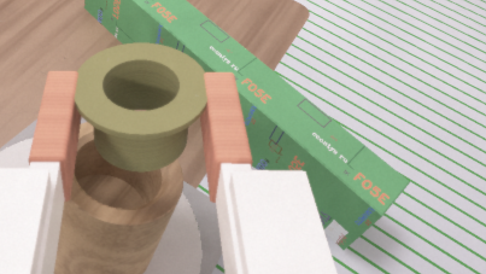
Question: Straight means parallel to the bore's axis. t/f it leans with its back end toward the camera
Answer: true
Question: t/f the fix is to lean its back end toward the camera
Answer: false
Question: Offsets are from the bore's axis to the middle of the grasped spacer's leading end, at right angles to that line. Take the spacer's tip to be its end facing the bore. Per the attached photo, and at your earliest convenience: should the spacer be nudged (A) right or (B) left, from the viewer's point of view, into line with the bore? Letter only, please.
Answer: B
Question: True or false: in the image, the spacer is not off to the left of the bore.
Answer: True
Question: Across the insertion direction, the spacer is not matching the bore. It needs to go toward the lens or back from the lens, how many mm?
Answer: Toward the lens, 2 mm.
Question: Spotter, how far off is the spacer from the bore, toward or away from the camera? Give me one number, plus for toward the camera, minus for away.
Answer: -2 mm
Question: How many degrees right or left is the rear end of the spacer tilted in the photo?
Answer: 13.3° left.
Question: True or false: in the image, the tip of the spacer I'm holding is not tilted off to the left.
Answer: True
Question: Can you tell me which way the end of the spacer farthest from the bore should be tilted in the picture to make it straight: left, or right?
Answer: Right
